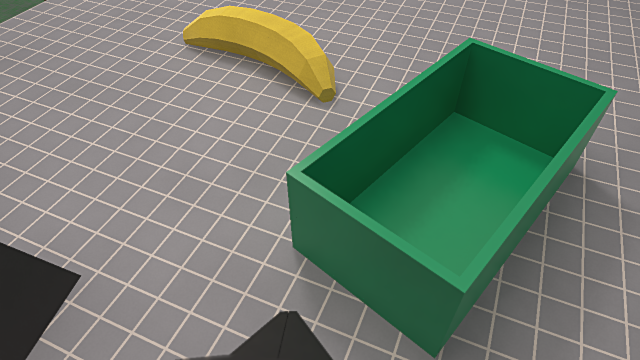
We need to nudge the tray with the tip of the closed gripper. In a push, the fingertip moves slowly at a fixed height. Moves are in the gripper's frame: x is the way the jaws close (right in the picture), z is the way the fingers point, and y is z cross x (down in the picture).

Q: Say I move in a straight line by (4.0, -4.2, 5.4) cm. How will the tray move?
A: It slides, and turns clockwise by about 10° (seen from above).

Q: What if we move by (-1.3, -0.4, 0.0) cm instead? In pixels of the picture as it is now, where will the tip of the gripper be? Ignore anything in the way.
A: (248, 312)

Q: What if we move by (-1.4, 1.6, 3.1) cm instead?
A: (259, 327)

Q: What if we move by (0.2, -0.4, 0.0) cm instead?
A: (295, 311)

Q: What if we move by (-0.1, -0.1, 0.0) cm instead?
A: (285, 320)
